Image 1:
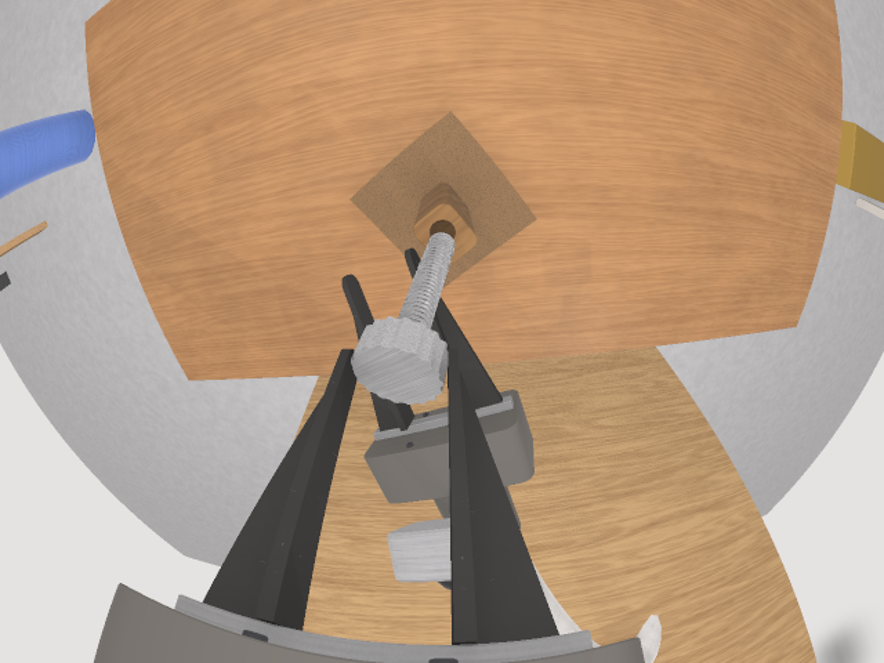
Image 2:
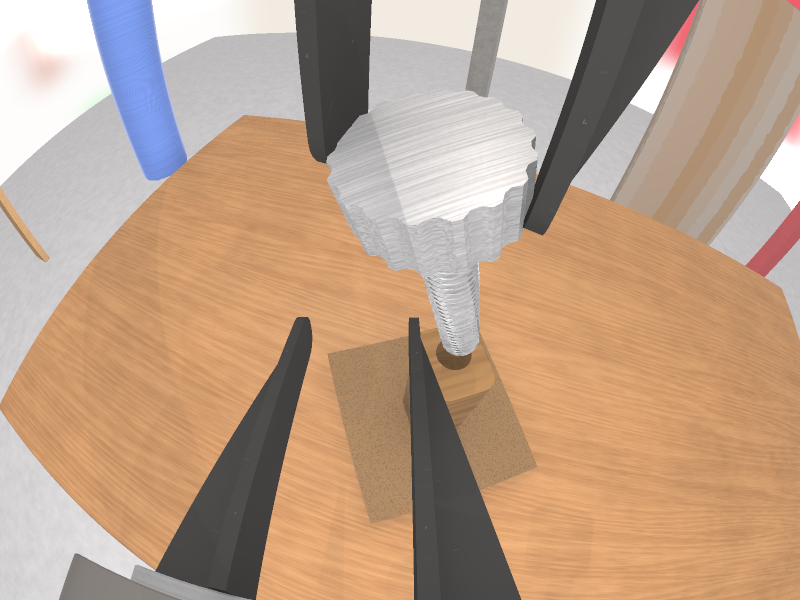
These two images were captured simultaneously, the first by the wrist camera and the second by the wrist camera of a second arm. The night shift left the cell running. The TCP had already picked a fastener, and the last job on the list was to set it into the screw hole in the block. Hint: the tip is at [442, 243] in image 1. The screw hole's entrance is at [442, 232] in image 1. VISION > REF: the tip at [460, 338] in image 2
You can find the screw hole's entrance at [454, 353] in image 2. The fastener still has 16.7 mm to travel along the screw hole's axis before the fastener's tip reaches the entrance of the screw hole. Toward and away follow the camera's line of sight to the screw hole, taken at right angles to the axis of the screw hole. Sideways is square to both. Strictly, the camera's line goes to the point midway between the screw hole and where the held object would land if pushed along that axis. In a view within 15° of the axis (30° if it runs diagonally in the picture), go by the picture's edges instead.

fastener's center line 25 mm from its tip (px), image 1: [433, 268]
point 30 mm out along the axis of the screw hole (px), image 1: [442, 248]
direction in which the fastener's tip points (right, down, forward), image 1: [0.19, -0.72, 0.67]
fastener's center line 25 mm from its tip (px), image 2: [456, 313]
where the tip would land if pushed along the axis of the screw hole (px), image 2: [452, 356]
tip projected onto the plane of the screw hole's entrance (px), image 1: [442, 234]
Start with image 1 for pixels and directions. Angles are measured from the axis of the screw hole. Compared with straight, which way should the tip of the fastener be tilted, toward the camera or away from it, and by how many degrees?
Away from the camera, 13.4°
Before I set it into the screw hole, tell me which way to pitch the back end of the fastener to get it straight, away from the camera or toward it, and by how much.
Toward the camera by 13.4°
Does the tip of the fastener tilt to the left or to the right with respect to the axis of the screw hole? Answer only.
right
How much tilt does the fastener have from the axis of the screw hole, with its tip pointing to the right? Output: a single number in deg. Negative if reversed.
10.9
